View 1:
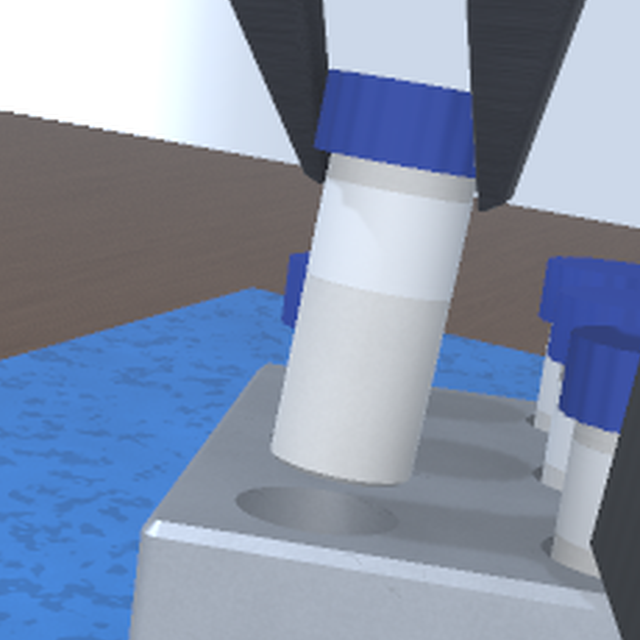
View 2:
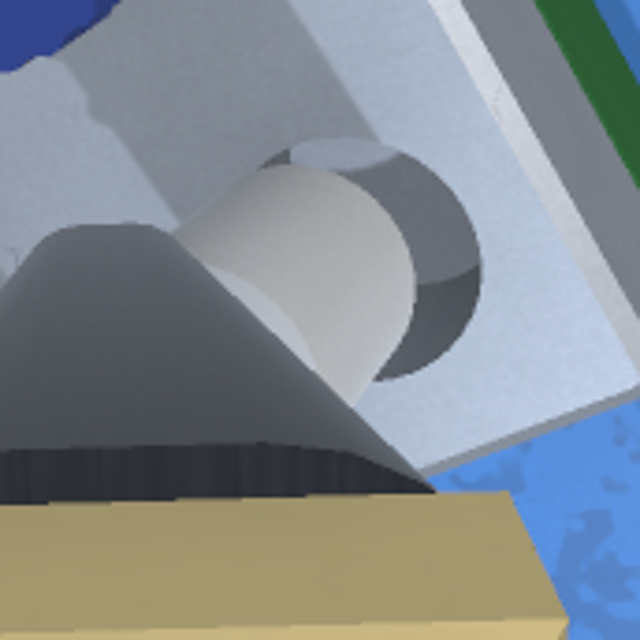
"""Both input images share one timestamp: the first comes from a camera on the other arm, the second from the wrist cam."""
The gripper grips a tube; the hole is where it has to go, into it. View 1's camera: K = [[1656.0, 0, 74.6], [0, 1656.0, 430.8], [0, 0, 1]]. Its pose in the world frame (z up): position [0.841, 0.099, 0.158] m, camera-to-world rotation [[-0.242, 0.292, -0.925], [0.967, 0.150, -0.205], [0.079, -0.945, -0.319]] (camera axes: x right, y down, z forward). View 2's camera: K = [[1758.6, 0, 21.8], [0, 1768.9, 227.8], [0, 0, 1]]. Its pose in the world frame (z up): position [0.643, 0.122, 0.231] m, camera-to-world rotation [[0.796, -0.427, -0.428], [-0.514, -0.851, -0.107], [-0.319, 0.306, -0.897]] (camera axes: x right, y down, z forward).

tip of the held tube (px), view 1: (339, 468)
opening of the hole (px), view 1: (316, 510)
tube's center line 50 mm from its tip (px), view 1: (406, 152)
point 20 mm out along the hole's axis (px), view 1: (333, 387)
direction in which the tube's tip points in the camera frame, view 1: [-0.17, 0.96, 0.22]
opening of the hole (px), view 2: (348, 262)
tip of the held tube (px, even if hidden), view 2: (302, 274)
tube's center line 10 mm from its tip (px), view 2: (269, 309)
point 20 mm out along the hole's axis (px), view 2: (298, 343)
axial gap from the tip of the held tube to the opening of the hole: 6.8 mm
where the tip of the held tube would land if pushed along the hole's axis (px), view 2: (319, 249)
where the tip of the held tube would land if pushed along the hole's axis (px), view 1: (333, 509)

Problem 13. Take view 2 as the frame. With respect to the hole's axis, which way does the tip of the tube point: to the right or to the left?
right

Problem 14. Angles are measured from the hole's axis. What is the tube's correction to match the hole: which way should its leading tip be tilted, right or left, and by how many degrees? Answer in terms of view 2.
Left, 4 degrees

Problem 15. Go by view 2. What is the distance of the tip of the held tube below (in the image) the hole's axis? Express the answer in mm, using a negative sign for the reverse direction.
-0.9

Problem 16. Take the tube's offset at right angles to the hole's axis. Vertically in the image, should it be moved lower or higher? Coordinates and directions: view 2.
Lower
